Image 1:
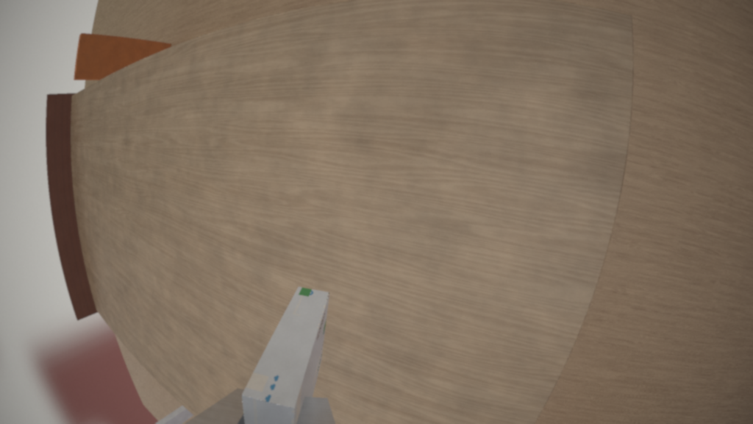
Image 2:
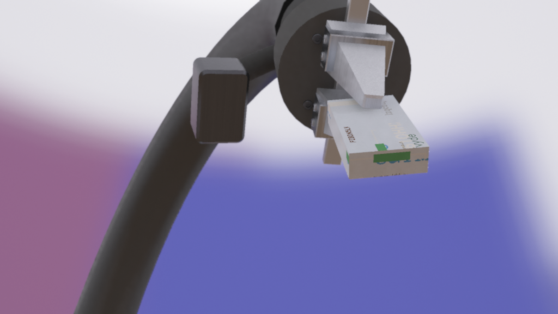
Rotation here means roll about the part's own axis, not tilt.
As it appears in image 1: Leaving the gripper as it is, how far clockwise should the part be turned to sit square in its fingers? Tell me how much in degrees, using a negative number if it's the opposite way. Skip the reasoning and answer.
-10
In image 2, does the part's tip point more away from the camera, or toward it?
Toward
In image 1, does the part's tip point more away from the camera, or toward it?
Away
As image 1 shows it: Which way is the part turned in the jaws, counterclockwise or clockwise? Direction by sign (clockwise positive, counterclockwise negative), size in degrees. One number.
10
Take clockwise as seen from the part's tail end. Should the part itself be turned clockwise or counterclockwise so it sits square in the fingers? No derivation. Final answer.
Counterclockwise
